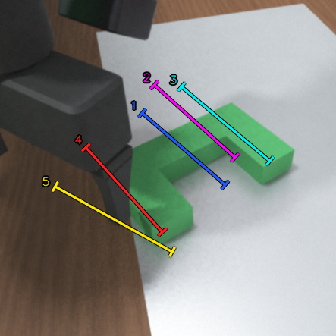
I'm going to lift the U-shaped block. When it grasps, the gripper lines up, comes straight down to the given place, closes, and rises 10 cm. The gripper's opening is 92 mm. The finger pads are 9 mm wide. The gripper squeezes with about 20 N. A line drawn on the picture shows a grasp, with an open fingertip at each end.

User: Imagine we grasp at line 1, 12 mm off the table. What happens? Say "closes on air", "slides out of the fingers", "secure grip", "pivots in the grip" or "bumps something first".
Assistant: secure grip
